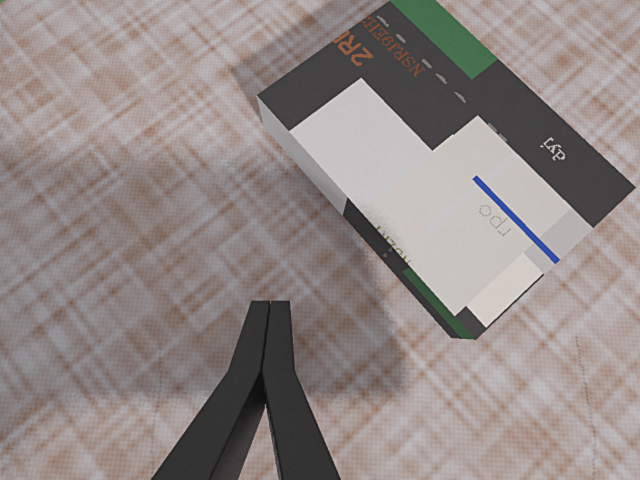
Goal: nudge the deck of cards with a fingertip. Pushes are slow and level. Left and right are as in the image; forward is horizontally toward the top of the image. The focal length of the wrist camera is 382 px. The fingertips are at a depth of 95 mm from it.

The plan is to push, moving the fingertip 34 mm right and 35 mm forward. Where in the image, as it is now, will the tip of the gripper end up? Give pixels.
(400, 189)

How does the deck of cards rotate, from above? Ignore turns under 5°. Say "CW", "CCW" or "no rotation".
no rotation
